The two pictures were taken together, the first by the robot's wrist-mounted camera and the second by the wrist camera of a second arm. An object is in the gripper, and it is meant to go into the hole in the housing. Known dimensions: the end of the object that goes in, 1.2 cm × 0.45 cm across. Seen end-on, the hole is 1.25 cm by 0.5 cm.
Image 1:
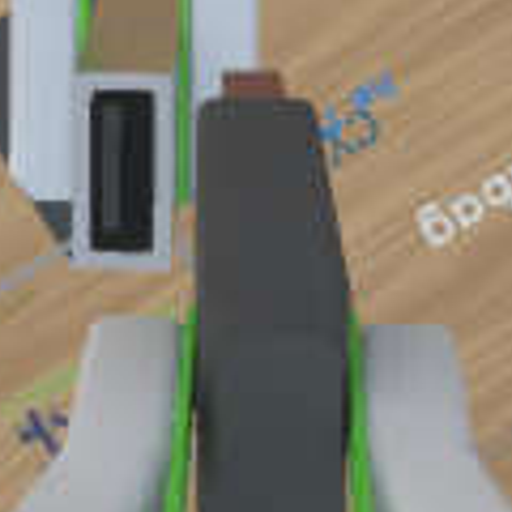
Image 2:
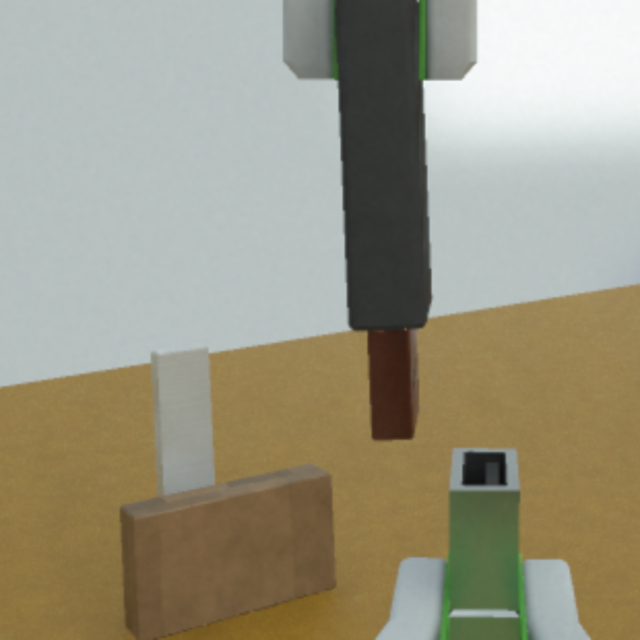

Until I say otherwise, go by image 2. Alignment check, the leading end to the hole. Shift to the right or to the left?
right
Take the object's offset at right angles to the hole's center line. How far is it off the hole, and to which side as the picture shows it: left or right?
10 mm to the left
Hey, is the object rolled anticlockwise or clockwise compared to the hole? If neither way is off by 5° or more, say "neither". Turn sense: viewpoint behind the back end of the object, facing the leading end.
neither
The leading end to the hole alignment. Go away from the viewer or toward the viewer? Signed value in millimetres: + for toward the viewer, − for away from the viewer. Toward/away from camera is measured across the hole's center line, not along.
-3
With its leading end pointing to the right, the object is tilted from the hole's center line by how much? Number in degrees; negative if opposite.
2
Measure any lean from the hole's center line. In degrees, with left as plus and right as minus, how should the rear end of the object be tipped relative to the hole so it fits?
-2°
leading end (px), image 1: (250, 151)
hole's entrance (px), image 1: (122, 171)
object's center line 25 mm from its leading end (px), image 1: (261, 271)
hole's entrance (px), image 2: (484, 468)
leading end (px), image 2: (396, 424)
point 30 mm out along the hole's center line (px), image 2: (485, 204)
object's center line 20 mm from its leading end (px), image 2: (389, 244)
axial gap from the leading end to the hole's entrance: 6 mm
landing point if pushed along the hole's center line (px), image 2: (396, 477)
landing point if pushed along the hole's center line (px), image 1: (251, 126)
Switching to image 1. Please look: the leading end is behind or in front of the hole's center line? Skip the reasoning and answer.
in front
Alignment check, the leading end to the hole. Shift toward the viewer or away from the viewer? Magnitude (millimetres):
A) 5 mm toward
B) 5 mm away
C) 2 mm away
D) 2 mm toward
B
